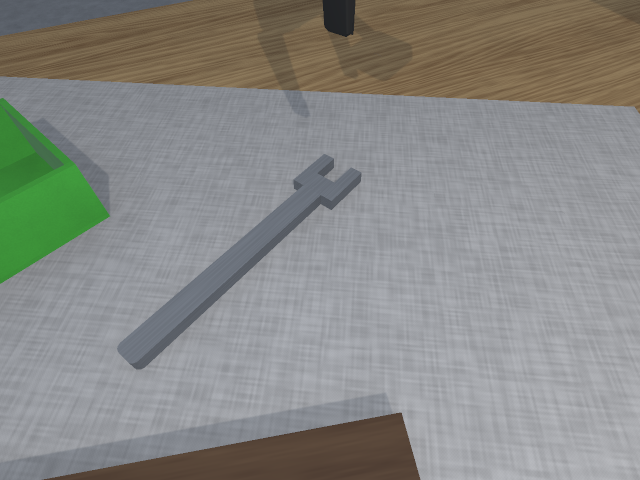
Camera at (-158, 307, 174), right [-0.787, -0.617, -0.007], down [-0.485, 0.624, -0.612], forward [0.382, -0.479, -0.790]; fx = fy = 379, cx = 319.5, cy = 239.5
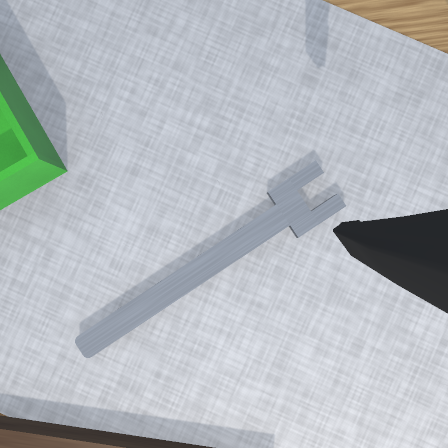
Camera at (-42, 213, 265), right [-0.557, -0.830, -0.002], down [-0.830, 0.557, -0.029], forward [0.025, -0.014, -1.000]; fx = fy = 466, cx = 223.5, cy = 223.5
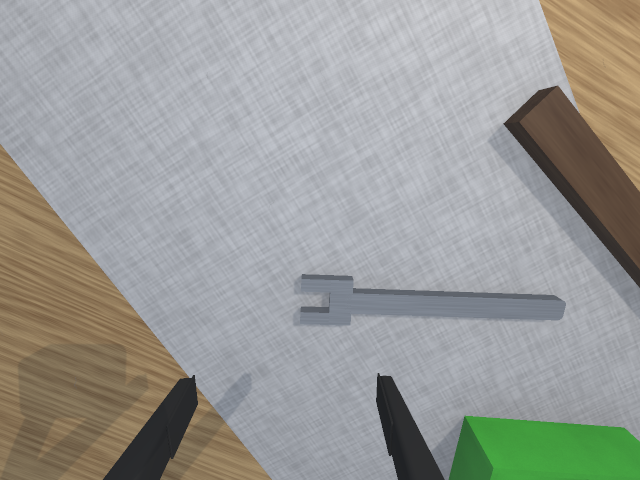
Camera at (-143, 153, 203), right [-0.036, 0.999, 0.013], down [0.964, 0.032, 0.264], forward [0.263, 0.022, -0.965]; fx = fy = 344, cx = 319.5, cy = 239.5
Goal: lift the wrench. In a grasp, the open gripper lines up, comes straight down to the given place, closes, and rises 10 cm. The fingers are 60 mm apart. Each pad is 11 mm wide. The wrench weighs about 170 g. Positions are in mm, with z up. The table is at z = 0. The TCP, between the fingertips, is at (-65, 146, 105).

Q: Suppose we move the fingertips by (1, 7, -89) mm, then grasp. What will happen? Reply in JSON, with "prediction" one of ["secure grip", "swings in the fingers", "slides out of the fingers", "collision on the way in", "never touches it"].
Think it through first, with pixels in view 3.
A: Open fingertips: (259, 287) and (362, 286)
Their height above the table: 16 mm
Way in: clear.
Between the pads: nothing. They close 8 mm short of it.
Answer: {"prediction": "never touches it"}
